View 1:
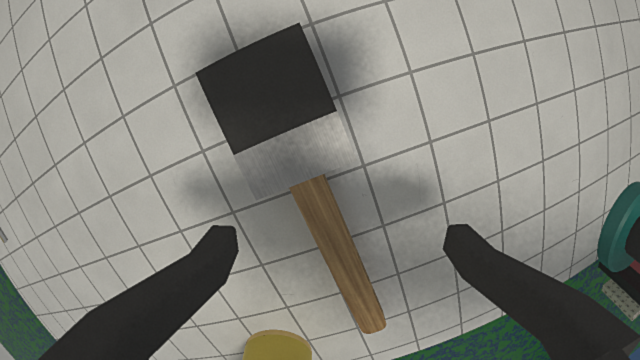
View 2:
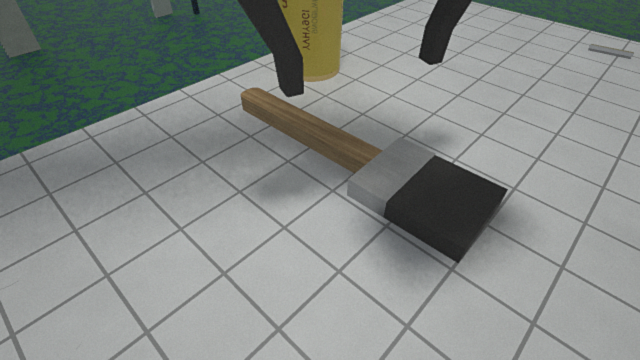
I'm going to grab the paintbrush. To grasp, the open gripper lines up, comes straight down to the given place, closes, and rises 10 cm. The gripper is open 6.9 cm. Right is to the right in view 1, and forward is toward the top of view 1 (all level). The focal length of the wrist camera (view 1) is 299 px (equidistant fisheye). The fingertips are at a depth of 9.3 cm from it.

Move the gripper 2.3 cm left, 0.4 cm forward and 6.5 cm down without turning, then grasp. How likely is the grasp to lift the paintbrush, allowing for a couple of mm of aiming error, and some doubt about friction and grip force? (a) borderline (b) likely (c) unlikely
a

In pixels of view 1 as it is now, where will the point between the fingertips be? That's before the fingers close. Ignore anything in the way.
(289, 168)

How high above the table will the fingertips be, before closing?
0.5 cm

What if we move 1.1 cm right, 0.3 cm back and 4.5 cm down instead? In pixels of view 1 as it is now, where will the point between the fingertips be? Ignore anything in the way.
(359, 194)

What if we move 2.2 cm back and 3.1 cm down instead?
(337, 248)

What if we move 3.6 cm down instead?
(336, 197)
